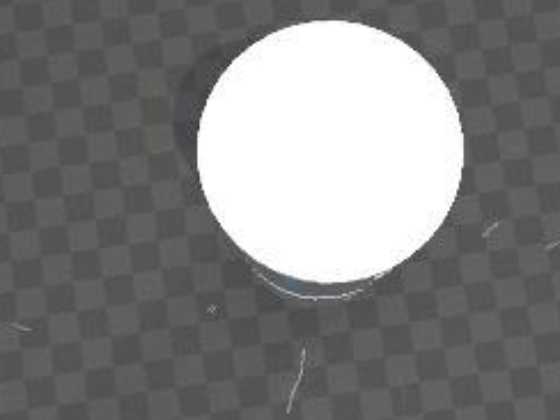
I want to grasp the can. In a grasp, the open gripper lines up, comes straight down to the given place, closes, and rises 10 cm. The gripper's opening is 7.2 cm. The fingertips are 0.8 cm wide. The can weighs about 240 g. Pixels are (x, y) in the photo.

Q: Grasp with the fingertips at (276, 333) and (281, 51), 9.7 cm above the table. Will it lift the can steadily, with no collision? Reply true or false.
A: true
